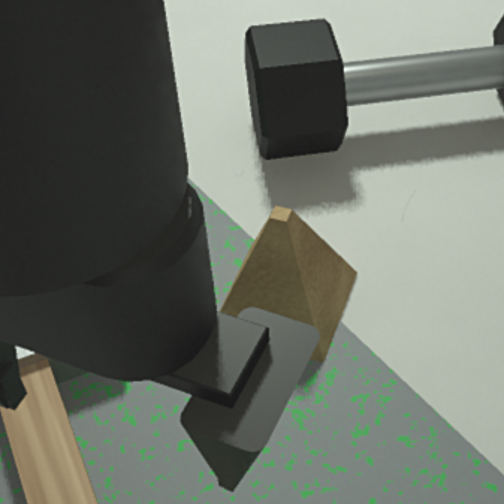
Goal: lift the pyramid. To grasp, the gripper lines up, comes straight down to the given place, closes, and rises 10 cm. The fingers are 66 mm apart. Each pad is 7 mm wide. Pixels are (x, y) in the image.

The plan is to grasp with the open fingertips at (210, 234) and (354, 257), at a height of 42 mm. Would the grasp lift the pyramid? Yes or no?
Yes
